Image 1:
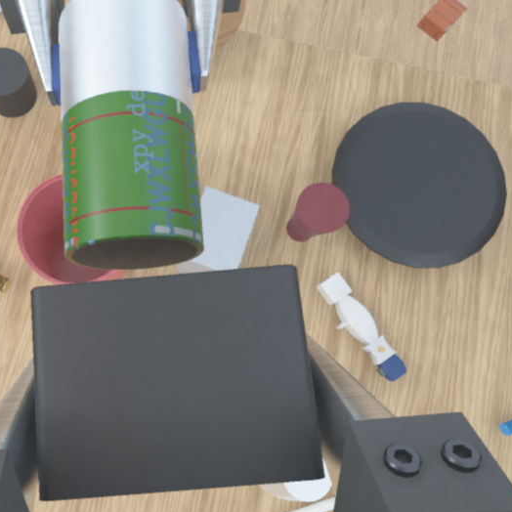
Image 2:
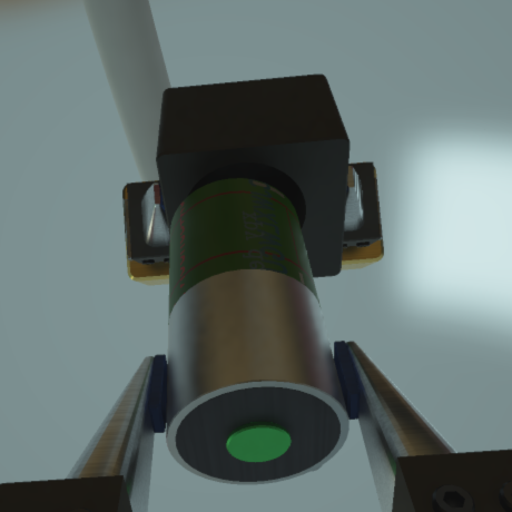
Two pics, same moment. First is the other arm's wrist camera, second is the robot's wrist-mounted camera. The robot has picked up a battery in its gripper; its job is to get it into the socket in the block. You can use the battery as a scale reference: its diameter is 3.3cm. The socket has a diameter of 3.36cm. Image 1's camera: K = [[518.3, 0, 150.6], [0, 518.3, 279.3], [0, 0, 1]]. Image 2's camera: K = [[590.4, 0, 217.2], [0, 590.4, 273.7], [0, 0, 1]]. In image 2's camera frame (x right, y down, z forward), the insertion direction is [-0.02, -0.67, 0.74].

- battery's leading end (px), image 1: (135, 255)
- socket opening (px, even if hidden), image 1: (150, 296)
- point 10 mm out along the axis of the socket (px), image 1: (147, 254)
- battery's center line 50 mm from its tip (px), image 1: (125, 66)
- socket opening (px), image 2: (244, 215)
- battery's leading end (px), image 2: (234, 232)
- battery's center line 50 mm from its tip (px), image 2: (252, 389)
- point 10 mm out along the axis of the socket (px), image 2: (246, 238)
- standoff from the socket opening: 11 mm
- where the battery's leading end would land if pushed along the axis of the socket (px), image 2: (232, 208)
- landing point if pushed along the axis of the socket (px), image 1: (138, 299)
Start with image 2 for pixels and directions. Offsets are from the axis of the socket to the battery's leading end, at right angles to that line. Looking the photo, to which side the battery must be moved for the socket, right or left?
Right
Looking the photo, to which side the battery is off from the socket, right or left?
Left
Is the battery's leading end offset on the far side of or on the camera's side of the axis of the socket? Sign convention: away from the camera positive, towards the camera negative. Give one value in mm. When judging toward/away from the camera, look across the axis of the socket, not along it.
-3
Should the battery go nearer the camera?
No
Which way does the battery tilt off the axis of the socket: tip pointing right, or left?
left
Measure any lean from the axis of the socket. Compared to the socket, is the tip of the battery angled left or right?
Left.
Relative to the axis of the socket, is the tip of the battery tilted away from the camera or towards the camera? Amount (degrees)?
away, 1 degree
